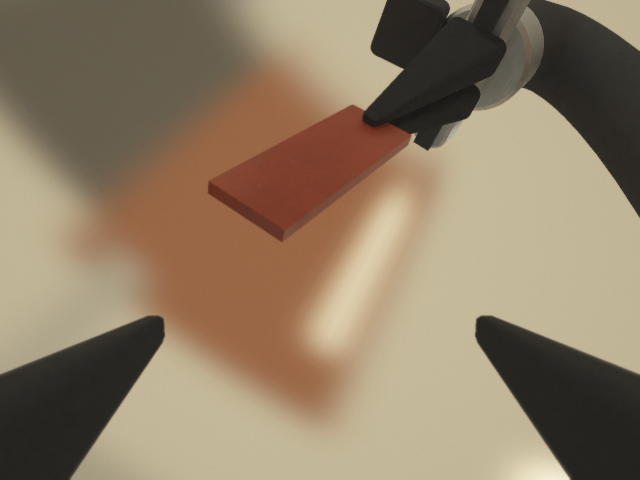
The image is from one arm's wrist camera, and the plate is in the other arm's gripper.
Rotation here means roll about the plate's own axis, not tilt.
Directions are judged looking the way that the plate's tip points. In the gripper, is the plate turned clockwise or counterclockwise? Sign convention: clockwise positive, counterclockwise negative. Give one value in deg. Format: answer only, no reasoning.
4
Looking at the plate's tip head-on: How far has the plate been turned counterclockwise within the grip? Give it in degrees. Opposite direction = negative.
4
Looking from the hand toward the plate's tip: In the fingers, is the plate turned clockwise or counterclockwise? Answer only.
clockwise
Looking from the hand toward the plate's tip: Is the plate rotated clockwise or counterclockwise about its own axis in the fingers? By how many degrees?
clockwise, 4°
